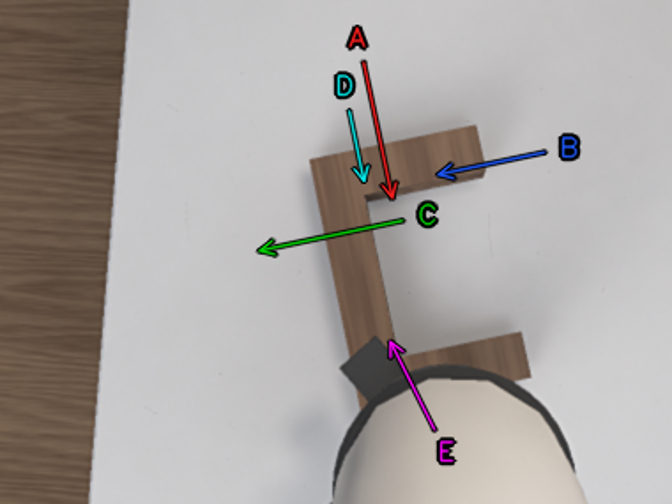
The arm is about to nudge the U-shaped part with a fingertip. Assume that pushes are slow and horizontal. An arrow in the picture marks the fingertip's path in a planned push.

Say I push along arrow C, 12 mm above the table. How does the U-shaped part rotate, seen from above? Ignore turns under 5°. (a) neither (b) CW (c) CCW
c
